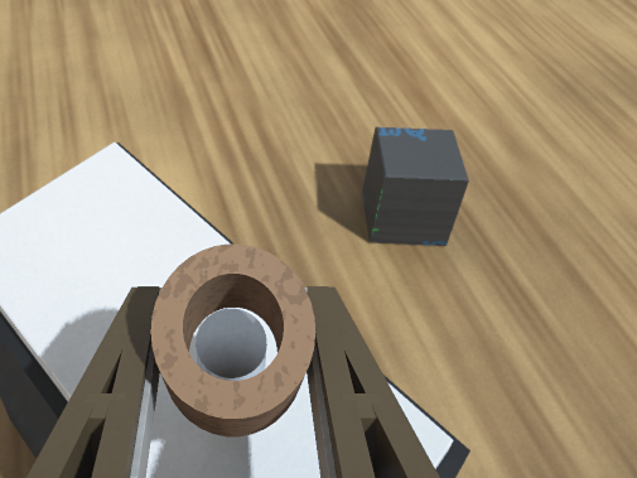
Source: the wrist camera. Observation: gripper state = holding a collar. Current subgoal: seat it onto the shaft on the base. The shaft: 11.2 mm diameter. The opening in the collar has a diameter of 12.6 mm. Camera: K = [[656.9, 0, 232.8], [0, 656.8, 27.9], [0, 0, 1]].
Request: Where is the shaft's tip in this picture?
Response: [231, 341]

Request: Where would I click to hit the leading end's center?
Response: [233, 353]

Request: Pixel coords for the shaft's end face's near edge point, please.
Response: [230, 378]

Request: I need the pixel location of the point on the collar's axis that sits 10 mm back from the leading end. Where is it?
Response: [233, 335]

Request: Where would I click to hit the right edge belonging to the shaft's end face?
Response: [267, 342]

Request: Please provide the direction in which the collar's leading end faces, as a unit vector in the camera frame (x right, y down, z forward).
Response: [0.00, 0.62, 0.78]

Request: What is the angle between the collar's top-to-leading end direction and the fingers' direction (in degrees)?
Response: 56.1

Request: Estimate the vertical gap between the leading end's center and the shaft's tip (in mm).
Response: 8.0

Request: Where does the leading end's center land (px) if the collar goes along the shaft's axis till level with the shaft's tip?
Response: [232, 380]

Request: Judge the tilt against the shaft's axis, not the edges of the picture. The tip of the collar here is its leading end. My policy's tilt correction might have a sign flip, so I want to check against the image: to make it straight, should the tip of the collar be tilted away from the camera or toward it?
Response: The tip should be tilted toward the camera.

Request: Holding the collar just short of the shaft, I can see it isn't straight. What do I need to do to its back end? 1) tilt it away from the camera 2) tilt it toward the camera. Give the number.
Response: 1

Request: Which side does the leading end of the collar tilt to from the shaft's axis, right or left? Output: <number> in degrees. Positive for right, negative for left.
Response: 0.4

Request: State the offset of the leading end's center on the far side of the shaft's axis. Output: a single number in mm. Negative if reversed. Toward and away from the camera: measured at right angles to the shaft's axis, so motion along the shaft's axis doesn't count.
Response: -5.9

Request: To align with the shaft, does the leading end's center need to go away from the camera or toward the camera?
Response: away
